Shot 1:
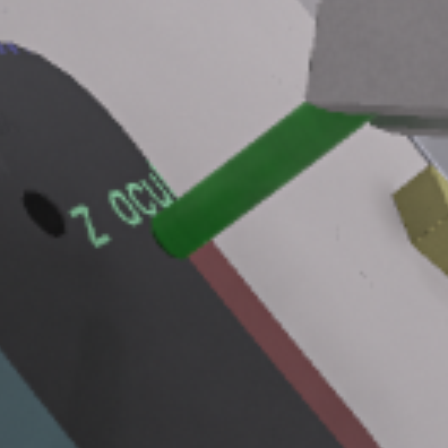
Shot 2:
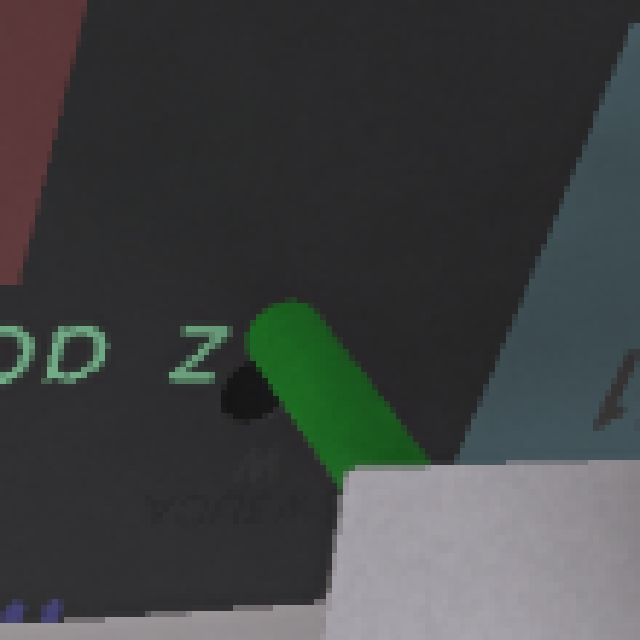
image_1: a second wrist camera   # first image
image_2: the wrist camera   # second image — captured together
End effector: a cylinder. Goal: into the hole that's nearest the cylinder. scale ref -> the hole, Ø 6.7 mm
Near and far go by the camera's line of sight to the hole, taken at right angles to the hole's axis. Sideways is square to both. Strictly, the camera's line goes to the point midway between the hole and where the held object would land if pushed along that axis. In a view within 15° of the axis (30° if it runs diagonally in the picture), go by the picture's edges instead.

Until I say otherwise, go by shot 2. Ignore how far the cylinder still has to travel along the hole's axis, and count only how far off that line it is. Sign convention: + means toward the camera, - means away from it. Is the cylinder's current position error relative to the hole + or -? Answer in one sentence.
The error is +.
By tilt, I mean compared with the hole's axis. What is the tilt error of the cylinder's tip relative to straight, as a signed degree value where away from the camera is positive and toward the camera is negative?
+4°
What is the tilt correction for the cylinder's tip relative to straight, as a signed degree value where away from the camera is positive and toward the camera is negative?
-4°
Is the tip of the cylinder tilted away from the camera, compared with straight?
Yes
